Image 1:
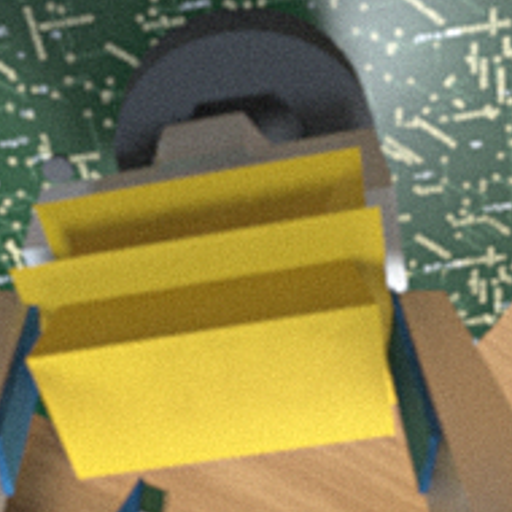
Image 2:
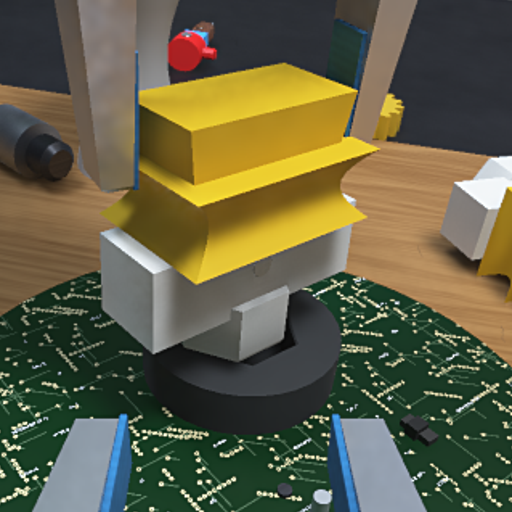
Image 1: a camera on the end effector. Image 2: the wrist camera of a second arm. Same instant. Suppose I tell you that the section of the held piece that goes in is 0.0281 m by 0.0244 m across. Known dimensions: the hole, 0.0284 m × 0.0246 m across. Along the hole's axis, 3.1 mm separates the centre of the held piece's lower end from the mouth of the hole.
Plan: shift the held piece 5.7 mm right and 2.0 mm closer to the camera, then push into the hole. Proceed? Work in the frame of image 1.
No. Tilt the held piece's back end 2° farther from the camera, pivoting on its tip. Then make that move, and guide it straight in.
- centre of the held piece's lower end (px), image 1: (216, 173)
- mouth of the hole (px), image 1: (245, 155)
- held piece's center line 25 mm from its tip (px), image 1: (216, 249)
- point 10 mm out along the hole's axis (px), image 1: (247, 183)
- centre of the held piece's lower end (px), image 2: (228, 327)
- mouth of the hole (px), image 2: (242, 327)
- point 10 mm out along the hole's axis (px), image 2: (246, 295)
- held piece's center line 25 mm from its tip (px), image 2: (234, 237)
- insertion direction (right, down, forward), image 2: [-0.07, 0.79, 0.61]
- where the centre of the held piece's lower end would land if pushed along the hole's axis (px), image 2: (227, 337)
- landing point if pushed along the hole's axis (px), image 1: (216, 165)
